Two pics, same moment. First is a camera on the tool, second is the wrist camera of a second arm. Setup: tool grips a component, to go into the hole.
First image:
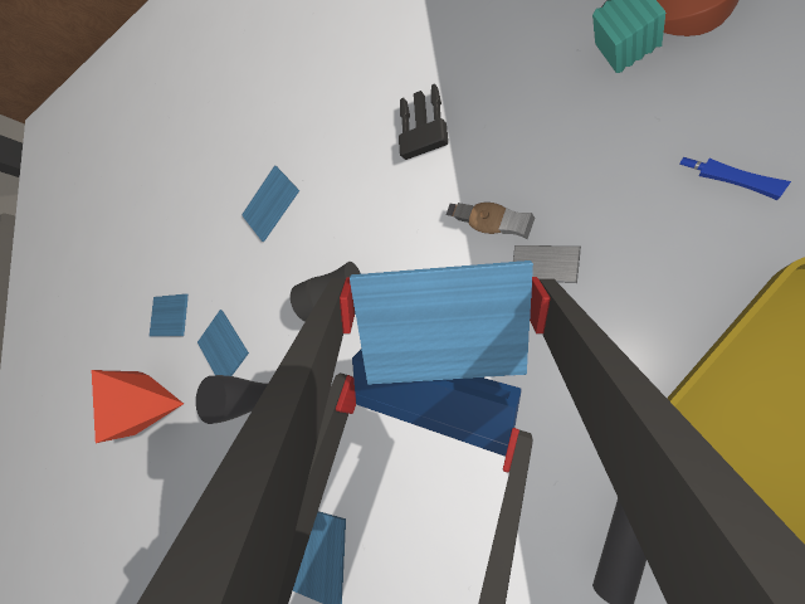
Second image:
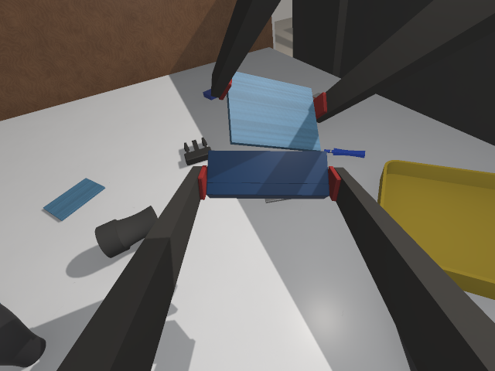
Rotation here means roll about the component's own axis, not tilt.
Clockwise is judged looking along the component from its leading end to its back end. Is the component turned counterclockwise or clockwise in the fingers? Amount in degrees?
Counterclockwise, 0.1 degrees

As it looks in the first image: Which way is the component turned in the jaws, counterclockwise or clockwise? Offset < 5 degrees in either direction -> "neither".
neither

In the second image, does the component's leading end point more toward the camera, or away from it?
Toward
